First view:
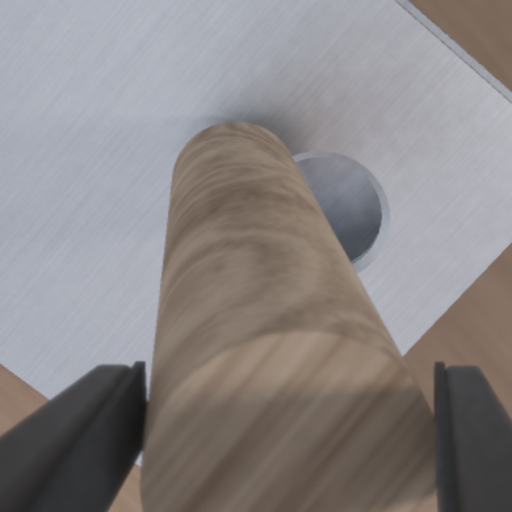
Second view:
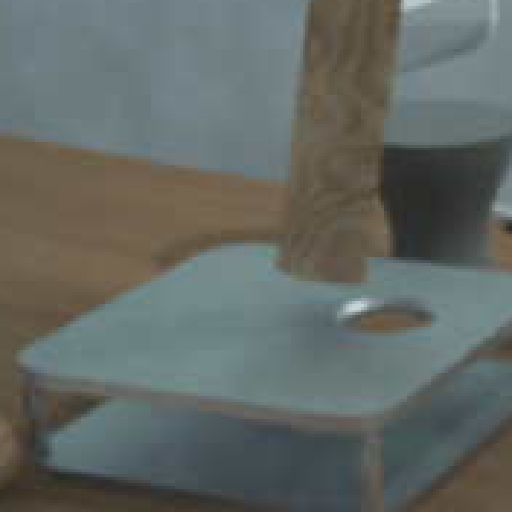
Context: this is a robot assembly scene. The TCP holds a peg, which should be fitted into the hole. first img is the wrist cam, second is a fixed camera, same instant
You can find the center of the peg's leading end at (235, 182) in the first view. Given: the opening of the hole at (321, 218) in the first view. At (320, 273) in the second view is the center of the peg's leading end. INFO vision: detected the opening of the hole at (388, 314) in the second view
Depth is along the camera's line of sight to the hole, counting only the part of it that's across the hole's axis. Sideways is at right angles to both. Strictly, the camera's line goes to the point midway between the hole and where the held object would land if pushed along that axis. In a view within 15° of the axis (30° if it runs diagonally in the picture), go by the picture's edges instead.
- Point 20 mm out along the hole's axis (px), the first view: (310, 253)
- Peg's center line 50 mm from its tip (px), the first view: (251, 261)
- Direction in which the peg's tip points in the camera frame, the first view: [-0.22, -0.17, 0.96]
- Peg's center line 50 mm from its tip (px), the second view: (346, 76)
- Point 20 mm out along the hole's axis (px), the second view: (383, 238)
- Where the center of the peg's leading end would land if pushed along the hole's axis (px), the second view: (323, 309)
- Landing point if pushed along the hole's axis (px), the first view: (244, 169)

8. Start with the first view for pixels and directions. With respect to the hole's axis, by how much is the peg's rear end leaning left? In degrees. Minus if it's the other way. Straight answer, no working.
-10

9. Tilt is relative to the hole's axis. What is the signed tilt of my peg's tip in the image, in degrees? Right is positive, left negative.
-10°

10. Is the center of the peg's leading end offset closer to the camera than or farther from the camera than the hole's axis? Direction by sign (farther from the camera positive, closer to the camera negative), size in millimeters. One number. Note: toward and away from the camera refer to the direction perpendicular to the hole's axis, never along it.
-2.8

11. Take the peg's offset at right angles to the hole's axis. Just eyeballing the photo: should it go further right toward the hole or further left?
It should go further right.

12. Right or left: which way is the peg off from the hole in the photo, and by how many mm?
Left, 17.5 mm

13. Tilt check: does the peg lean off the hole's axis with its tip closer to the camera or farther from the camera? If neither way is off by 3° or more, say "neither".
Farther

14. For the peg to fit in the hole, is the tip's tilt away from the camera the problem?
Yes

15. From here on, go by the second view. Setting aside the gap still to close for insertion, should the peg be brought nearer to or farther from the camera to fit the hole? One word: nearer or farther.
nearer

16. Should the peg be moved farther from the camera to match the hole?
No
